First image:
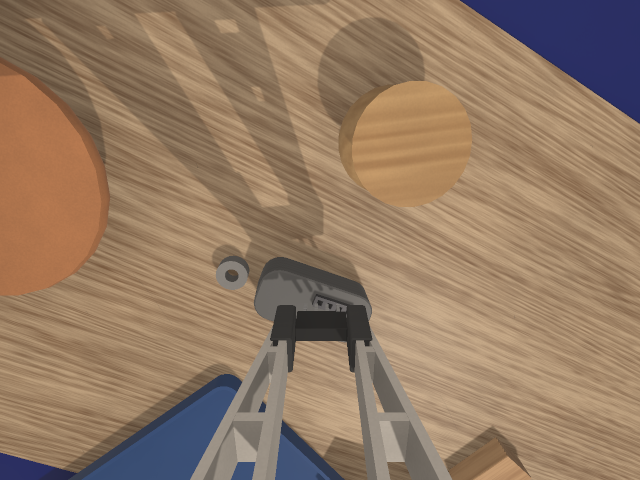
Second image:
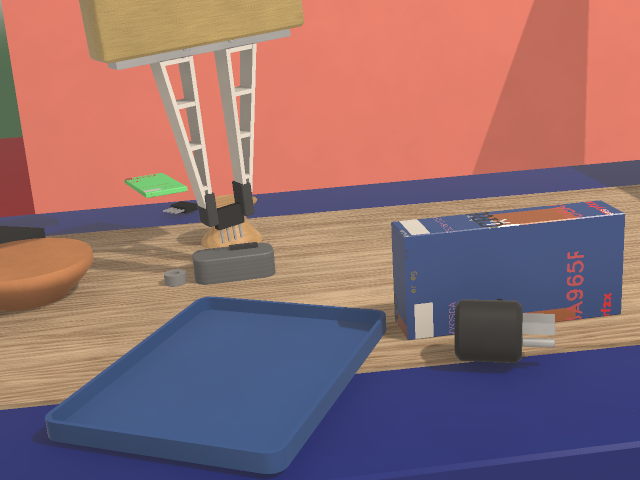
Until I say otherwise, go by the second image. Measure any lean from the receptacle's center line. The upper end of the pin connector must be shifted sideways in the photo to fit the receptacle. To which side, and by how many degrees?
Right, 5°

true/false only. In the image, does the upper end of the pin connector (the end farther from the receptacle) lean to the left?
true

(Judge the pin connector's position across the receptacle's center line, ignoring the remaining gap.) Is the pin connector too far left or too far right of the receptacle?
left
